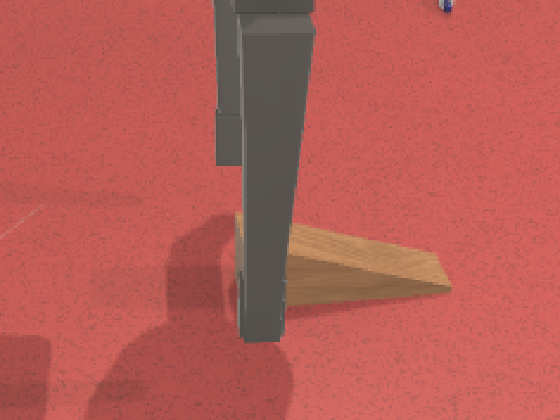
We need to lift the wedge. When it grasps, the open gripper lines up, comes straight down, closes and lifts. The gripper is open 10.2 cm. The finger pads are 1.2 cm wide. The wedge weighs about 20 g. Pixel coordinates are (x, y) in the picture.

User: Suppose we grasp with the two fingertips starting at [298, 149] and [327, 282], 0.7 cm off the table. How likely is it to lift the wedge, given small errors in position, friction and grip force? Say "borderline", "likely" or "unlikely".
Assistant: unlikely
